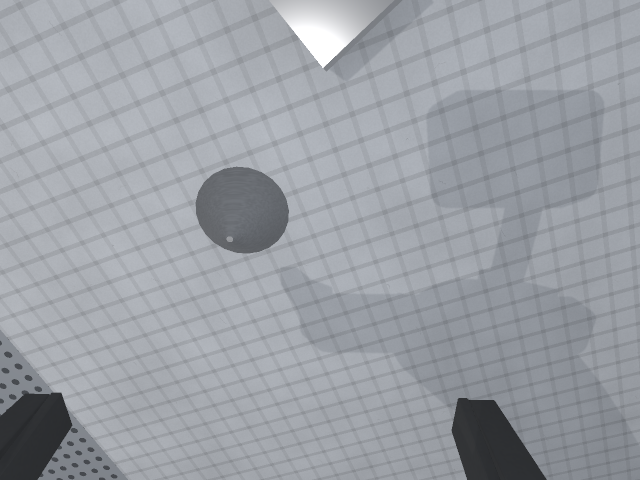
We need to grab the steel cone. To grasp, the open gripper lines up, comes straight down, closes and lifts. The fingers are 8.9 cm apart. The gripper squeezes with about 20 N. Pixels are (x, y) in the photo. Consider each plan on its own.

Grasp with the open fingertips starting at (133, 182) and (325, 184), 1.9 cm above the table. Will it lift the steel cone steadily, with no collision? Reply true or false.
false

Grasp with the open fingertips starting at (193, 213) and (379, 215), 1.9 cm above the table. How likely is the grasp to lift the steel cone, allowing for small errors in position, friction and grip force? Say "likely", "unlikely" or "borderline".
borderline

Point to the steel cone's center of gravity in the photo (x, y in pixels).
(239, 218)
